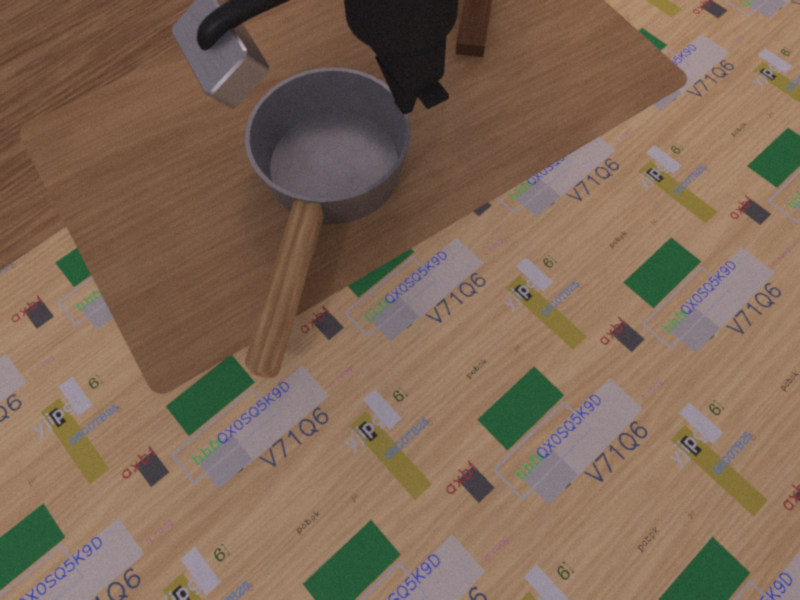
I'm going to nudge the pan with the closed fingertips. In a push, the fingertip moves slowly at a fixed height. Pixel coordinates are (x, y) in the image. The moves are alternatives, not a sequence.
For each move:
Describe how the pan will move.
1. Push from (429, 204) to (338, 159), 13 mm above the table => It slides, and turns counterclockwise by about 10° (seen from above).
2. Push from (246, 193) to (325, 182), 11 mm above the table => It slides, and turns counterclockwise by about 5° (seen from above).
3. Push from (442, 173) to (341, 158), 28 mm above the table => It slides along with almost no turn.
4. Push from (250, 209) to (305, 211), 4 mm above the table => It slides, and turns counterclockwise by about 15° (seen from above).
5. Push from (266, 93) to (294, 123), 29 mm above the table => It slides along with almost no turn.
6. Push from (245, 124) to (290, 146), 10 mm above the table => It slides along with almost no turn.
